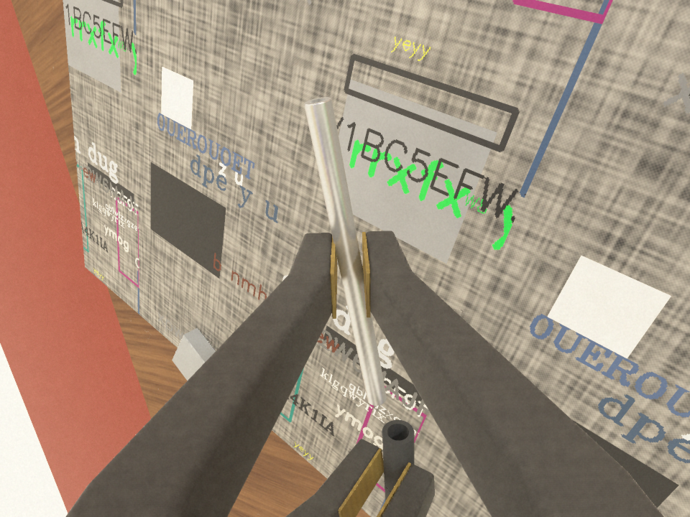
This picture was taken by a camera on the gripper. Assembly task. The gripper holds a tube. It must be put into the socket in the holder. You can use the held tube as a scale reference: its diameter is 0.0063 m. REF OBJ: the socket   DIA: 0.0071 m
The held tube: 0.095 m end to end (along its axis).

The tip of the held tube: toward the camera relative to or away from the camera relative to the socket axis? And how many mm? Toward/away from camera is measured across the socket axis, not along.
5 mm away

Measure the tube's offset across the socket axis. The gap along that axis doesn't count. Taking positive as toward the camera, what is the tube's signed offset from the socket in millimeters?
-5 mm

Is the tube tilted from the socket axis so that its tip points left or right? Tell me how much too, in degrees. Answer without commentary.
6° right

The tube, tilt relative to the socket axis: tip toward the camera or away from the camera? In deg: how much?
4° away

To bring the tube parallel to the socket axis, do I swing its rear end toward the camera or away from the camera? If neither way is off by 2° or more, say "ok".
away
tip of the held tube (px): (377,398)
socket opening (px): (398,431)
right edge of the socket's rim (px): (408,431)
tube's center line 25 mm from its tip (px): (365,339)
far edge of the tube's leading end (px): (376,390)
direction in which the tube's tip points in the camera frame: [0.17, 0.85, 0.50]
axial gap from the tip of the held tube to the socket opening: 10 mm
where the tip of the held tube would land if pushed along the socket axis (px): (378,421)
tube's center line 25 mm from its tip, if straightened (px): (373,335)
